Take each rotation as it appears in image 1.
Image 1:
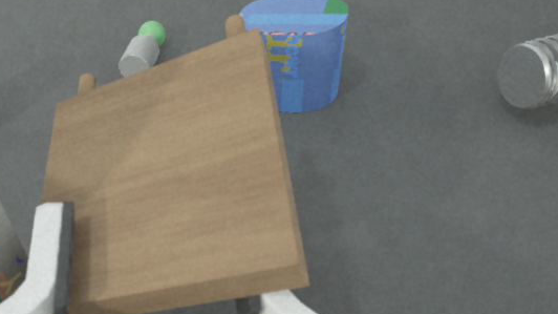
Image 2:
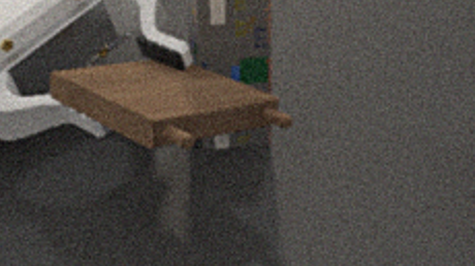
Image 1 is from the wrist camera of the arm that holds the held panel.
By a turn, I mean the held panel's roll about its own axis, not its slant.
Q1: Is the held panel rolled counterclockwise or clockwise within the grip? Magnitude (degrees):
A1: Counterclockwise, 30 degrees
